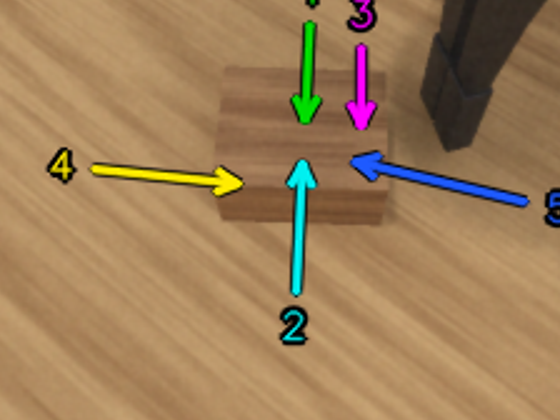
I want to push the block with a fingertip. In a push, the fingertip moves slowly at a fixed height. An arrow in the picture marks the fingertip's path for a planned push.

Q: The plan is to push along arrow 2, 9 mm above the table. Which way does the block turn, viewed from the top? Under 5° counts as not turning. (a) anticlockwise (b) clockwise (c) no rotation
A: c

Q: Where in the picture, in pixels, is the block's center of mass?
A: [303, 146]

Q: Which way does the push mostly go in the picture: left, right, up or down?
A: up

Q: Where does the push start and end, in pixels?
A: From [296, 291] to [302, 164]
